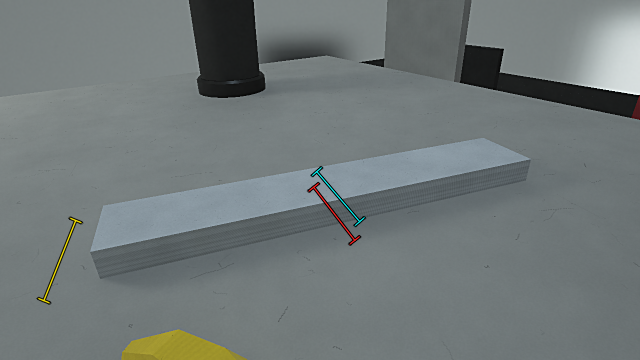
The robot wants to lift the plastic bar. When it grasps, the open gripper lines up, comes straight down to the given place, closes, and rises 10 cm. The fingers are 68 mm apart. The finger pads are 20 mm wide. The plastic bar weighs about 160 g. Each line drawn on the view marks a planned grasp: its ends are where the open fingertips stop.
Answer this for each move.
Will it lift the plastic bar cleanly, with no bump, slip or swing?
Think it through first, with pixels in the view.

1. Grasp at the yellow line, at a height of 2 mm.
Open fingertips: [75, 220] and [43, 300]
Way in: clear.
Between the pads: nothing. They close 9 mm to the side of it.
Answer: No
